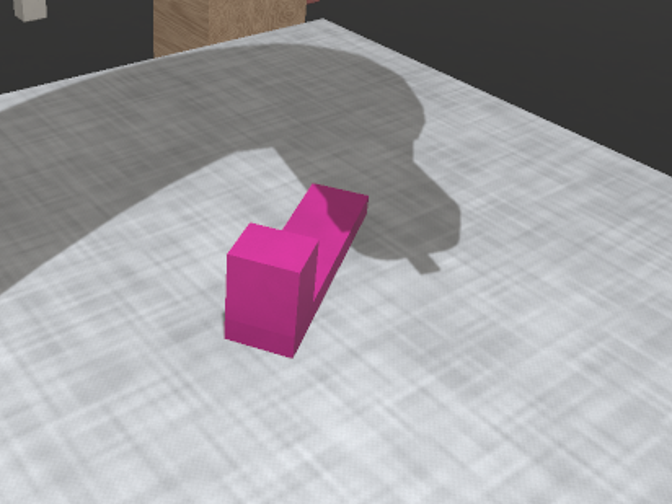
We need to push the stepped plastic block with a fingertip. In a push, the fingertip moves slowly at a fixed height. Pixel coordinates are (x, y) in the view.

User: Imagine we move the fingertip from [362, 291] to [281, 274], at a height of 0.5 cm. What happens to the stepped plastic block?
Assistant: It slides, and turns counterclockwise by about 30° (seen from above).
